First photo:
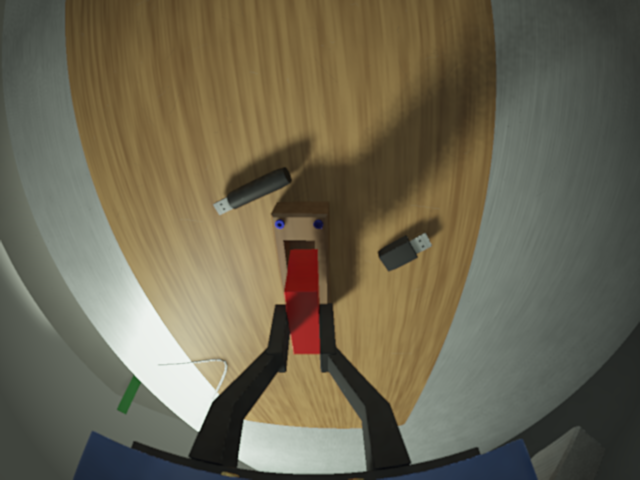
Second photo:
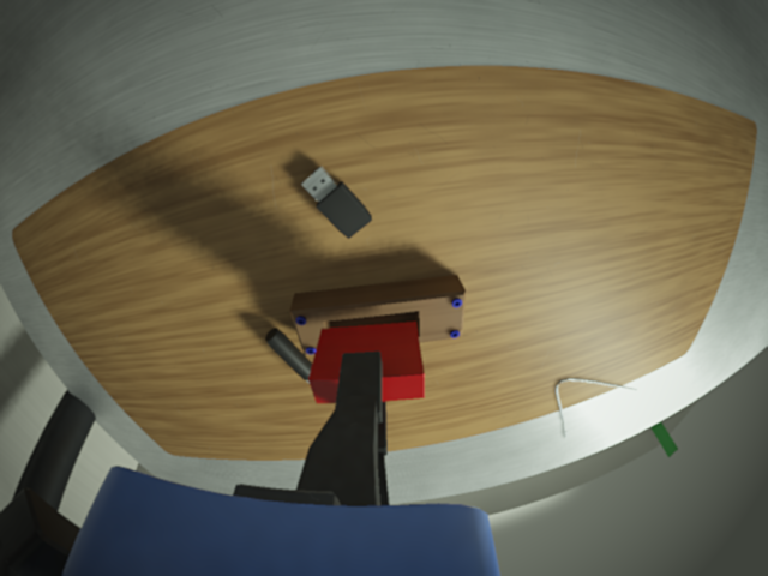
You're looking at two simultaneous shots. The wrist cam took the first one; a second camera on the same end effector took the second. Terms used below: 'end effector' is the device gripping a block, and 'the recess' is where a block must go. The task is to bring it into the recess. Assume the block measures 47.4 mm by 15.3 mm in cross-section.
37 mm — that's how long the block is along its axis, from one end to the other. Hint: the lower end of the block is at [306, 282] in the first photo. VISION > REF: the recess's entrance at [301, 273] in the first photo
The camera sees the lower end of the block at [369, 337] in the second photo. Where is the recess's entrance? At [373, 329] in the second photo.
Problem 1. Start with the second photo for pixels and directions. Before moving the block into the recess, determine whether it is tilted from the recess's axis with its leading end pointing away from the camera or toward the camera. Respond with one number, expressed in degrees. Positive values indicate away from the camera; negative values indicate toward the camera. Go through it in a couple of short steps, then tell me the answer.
If it were straight, the block would be seen about 42° from end-on
It's seen about 38° from end-on
Its rear end leans 42 - 38 = 4° toward the camera, so its leading end points away from the camera
Final answer: 4
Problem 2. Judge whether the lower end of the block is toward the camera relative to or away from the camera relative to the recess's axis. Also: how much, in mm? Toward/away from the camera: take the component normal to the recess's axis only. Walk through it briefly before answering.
The second photo: leading end at [369, 337], recess at [373, 329]
The first photo: leading end at [306, 282], recess at [301, 273]
Let g be the gap along the axis, d the offset away from the second photo's camera, and s the offset to the right in the second photo
s ≈ -1.9 mm
In the second photo it looks 3.6 mm out along the axis: 0.65 g + 0.76 d + 0.01 s = 3.6
In the first photo it looks 4.0 mm across the axis (right is positive): -0.98 d + 0.18 s = 4.0
Solving: g = 10.7 mm, d = -4.4 mm
Final answer: 4.4 mm toward
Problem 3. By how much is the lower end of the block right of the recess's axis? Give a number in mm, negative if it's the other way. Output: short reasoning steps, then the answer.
Leading end at [369, 337], recess at [373, 329]
Gap along the axis ≈ 10.5 mm
Pushed straight in, it lands at [368, 324]
Its miss has a component of 3.6 px left
Scale that way ≈ 1.86 px/mm
Offset = 3.6 / 1.86 = 1.9 mm
Final answer: -1.9
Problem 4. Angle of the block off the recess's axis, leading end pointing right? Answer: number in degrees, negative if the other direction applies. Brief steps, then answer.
Leading end at [369, 337]
10 mm back along its center line: [369, 349]
If it were straight, that would be at [370, 350]
The difference has a component of 1.5 px left
At about 2.08 px/mm, that's 1.5 / 2.08 = 0.7 mm
Its rear end leans asin(0.7 / 10) = 4° that way, so its leading end points right
Final answer: 4
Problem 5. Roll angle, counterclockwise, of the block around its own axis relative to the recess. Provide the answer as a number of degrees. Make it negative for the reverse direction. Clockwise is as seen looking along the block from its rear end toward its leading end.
0
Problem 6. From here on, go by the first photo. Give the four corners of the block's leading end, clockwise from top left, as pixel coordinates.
[290, 249], [317, 248], [320, 310], [297, 310]
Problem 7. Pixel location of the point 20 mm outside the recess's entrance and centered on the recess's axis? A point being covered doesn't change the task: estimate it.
[297, 294]
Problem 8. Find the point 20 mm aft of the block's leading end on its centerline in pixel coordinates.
[305, 304]
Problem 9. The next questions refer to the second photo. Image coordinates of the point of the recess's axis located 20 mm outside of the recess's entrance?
[375, 356]
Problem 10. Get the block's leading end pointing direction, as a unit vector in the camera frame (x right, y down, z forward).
[-0.01, -0.45, 0.89]
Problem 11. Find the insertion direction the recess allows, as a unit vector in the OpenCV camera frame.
[-0.09, -0.52, 0.85]
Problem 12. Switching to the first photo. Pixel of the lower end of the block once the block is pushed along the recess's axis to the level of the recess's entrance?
[308, 271]
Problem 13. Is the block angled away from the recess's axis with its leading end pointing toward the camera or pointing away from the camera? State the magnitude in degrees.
5° away
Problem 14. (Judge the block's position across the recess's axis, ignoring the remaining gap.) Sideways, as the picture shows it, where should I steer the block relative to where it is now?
Further left
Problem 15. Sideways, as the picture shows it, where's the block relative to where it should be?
Too far right
